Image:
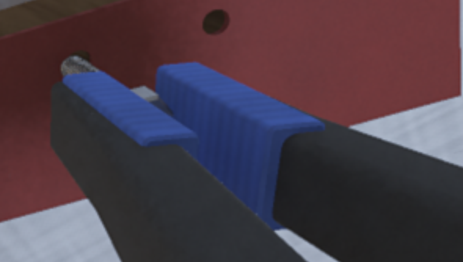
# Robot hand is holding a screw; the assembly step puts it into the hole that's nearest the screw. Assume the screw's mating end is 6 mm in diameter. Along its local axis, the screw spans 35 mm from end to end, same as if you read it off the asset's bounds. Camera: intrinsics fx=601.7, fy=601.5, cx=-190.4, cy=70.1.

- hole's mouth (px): (79, 63)
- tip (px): (72, 67)
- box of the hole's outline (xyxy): [66, 50, 92, 75]
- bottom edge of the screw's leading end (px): (71, 78)
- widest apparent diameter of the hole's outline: 28 px
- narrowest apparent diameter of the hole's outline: 24 px
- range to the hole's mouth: 16.5 cm
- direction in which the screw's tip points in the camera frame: [0.01, -0.30, 0.95]
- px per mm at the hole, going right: 4.0
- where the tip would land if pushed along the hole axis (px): (68, 64)
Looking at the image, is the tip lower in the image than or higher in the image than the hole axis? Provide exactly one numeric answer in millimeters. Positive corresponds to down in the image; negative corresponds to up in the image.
0
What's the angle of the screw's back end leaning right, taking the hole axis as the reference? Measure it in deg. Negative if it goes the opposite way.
0
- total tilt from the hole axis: 0°
